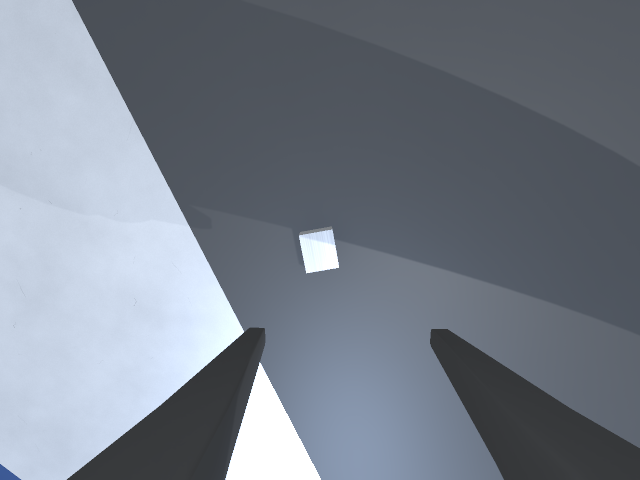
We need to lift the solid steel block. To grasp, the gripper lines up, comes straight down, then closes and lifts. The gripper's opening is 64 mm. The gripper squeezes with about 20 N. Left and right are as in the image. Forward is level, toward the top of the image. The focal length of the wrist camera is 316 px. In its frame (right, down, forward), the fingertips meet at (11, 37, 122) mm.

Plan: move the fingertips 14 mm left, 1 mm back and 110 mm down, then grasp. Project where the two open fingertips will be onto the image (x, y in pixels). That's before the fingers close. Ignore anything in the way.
(272, 262) and (360, 263)

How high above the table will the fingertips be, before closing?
6 mm

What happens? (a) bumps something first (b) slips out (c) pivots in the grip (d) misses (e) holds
e
